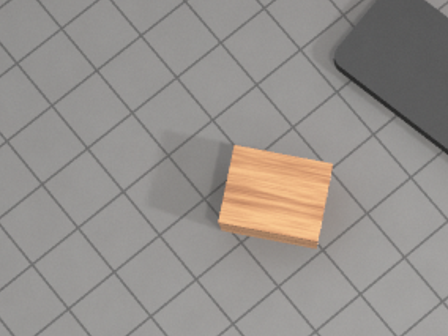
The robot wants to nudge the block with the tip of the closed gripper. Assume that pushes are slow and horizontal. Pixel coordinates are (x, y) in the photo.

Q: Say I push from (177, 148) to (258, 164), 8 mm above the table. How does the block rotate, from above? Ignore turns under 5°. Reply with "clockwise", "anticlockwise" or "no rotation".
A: clockwise
